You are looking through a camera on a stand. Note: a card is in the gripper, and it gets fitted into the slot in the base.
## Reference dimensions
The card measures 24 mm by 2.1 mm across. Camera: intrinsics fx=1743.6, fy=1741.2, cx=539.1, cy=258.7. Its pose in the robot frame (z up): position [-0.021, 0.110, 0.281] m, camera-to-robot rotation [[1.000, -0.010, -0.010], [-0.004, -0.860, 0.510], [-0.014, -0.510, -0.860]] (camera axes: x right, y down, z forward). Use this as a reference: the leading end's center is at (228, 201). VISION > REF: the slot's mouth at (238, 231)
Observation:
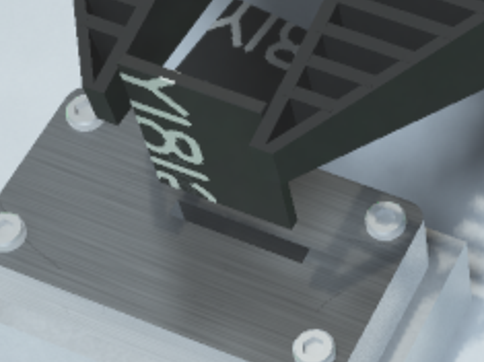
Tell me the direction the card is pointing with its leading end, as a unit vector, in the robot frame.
[0.00, -0.01, -1.00]
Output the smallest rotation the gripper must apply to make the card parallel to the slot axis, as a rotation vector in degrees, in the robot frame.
[0, 0, 0]
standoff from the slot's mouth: 9.5 mm
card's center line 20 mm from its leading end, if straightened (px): (206, 130)
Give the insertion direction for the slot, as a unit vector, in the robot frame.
[0.00, 0.00, -1.00]
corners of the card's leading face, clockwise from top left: (166, 173), (297, 220), (291, 230), (160, 182)
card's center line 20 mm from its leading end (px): (206, 129)
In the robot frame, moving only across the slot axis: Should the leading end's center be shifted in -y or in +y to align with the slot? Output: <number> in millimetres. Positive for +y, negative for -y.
+0.2
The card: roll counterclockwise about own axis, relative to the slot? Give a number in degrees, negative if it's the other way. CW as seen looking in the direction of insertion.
0
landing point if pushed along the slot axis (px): (238, 232)
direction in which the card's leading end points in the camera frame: [0.02, 0.51, 0.86]
